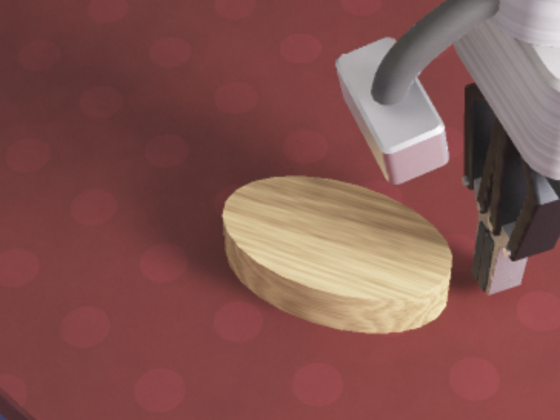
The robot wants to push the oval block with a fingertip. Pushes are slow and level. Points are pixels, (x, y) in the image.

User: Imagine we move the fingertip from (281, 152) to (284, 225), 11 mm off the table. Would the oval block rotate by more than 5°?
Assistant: Yes.
